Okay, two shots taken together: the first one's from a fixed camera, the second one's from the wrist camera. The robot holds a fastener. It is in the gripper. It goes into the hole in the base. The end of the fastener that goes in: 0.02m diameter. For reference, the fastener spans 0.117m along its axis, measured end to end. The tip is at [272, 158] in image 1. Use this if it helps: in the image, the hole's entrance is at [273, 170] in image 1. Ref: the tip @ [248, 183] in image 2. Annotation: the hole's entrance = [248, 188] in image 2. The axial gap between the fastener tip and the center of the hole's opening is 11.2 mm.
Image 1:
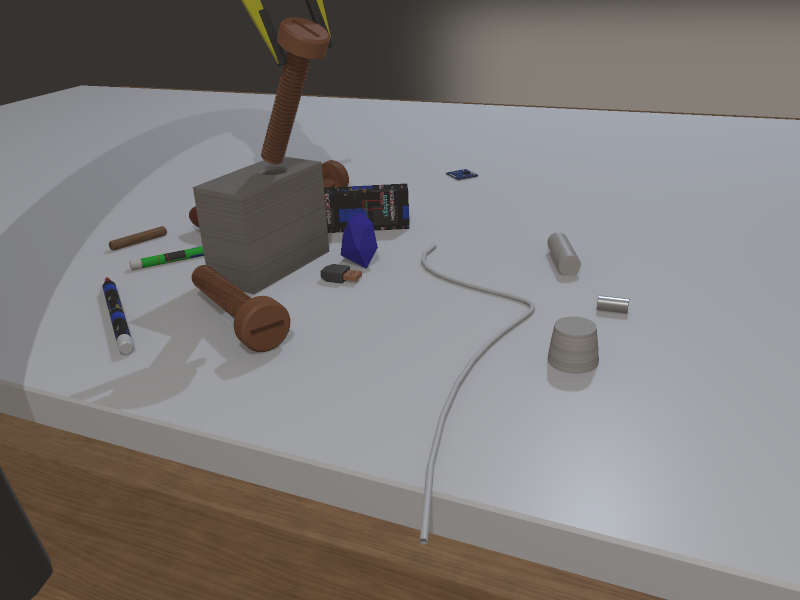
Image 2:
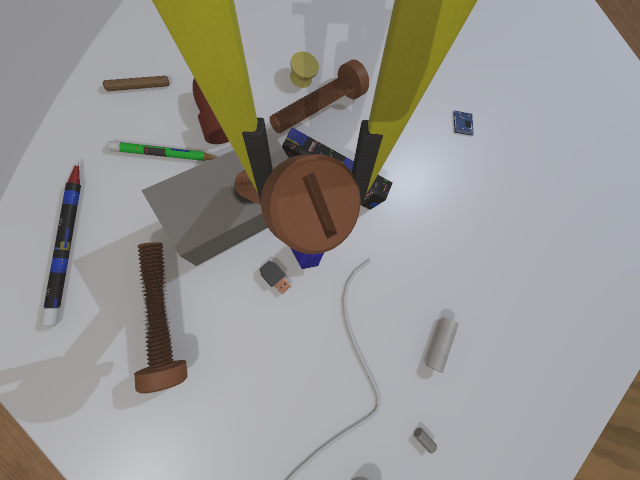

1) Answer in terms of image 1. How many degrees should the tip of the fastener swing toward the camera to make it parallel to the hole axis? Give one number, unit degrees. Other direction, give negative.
19
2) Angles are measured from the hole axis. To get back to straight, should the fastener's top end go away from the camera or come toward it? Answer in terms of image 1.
Away
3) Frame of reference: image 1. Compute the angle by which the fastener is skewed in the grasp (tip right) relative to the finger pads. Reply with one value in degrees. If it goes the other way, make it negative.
-24
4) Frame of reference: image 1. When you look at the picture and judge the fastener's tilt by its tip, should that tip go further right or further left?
The tip should go further right.
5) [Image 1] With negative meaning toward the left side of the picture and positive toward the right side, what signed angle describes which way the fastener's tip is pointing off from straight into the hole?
-18°
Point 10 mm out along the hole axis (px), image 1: [272, 159]
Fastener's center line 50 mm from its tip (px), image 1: [285, 106]
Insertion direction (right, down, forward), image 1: [0.04, 0.90, 0.44]
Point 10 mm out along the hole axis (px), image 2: [248, 184]
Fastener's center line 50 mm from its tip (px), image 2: [269, 190]
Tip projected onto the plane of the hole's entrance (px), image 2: [248, 188]
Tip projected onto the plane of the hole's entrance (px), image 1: [273, 170]
